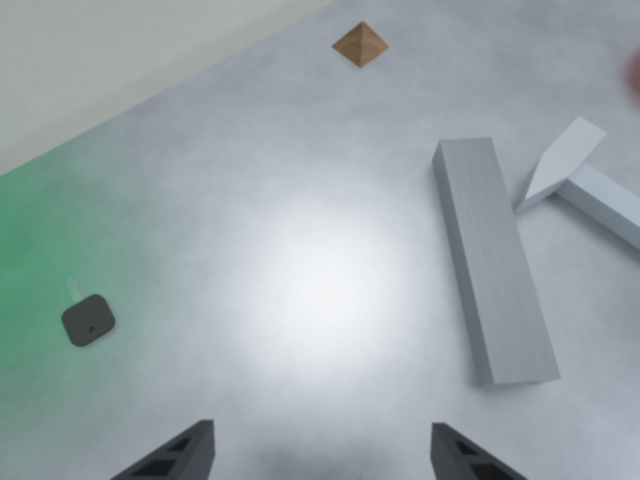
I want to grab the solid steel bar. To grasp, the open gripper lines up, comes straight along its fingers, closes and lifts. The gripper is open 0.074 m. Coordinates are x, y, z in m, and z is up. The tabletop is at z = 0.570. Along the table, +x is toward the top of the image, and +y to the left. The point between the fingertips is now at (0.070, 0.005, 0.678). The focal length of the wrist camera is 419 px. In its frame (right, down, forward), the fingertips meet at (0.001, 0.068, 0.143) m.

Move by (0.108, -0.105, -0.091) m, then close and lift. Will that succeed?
Yes
